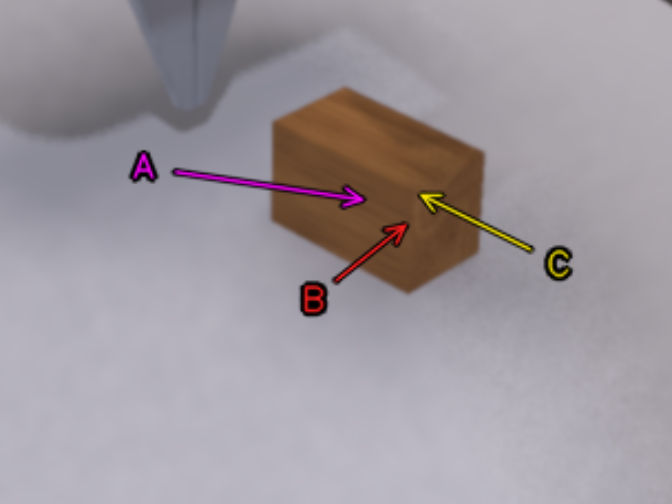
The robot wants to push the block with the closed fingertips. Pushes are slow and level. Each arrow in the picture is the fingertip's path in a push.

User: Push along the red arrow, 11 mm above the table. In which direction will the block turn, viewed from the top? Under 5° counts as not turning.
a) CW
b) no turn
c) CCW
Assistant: c

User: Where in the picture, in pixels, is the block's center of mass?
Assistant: (375, 187)

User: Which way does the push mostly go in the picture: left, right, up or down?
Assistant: right

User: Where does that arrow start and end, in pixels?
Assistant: From (336, 280) to (404, 226)
